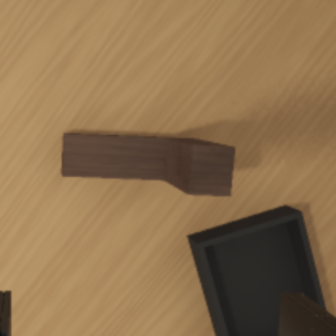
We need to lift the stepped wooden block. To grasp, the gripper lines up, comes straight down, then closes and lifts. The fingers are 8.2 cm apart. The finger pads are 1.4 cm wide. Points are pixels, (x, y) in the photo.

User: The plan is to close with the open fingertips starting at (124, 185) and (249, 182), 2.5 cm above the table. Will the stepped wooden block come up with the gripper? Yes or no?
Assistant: Yes
